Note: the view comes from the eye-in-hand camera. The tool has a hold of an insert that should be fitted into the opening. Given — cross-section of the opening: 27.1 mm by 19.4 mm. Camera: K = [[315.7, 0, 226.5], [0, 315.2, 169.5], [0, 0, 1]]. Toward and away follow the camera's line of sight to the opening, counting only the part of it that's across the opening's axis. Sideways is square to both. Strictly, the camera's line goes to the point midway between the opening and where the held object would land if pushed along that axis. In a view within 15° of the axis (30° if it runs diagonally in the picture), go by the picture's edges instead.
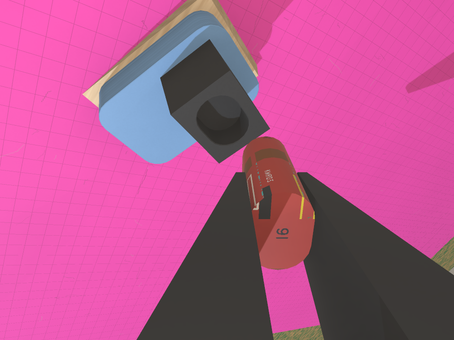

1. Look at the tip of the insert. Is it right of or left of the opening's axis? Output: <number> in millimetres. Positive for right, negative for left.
+6
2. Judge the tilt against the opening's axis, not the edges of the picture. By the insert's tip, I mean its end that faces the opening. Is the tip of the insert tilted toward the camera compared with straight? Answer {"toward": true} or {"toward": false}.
{"toward": false}
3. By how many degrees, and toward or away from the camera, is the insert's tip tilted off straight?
22.8 degrees, away from the camera.
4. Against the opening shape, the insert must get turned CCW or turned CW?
CCW
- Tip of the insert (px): (264, 167)
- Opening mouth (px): (223, 122)
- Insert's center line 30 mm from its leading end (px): (275, 211)
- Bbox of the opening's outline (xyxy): [197, 96, 248, 145]
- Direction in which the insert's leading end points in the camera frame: [0.00, -0.43, 0.90]
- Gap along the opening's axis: 33 mm
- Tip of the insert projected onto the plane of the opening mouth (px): (237, 118)
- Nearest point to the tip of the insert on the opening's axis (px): (248, 171)
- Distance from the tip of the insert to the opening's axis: 6 mm
